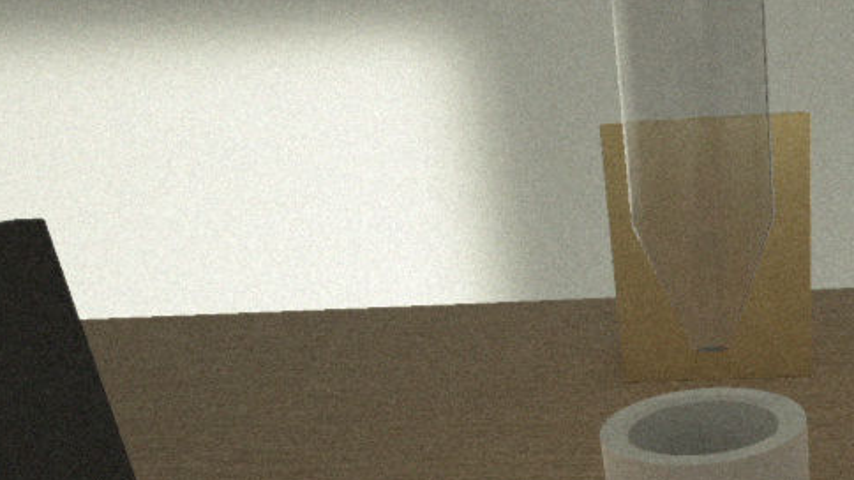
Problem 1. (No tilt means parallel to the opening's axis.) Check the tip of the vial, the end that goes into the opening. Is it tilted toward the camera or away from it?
Toward the camera
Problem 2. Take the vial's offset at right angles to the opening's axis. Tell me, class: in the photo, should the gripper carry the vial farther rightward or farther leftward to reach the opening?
It should carry it farther leftward.
